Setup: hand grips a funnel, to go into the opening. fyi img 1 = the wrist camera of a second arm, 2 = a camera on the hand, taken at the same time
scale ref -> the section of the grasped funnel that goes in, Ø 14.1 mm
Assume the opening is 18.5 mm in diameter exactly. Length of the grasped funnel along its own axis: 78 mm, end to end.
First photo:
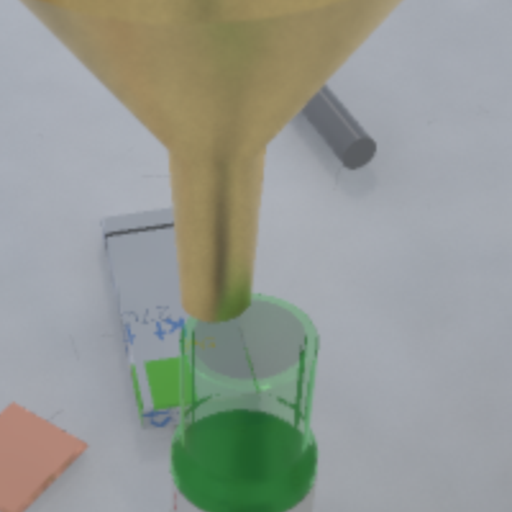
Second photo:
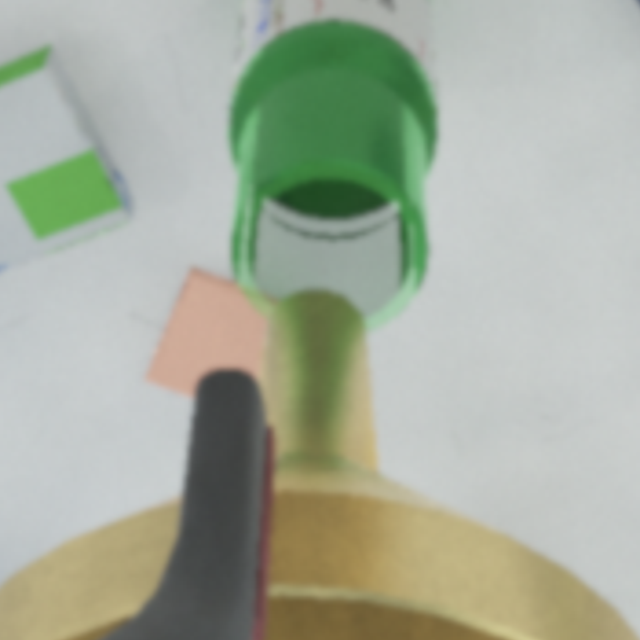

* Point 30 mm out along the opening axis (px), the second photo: (324, 410)
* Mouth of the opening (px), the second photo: (329, 255)
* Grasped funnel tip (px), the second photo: (316, 333)
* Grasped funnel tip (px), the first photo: (215, 298)
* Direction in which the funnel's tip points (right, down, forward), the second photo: [0.02, -0.70, 0.71]
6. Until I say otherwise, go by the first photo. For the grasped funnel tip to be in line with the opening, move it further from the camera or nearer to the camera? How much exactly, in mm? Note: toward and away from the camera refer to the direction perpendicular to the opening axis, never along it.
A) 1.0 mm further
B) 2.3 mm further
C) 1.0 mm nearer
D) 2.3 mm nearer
D
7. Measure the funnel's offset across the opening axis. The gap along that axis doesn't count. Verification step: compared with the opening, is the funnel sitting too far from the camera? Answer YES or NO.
YES
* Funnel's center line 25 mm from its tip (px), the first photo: (216, 172)
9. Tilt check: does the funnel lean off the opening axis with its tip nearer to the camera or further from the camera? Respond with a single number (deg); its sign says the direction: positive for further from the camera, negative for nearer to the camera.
0
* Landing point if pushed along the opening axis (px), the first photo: (215, 328)
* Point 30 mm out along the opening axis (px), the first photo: (255, 191)
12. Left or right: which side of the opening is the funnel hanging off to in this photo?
left
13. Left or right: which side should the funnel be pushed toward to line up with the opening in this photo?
right
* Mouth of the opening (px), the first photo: (248, 338)
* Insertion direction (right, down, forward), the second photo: [0.02, -0.69, 0.72]
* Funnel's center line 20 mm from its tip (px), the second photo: (312, 440)
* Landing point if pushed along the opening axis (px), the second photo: (317, 300)
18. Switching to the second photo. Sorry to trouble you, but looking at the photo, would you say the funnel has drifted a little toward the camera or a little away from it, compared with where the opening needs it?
away
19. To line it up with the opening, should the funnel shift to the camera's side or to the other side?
the camera's side
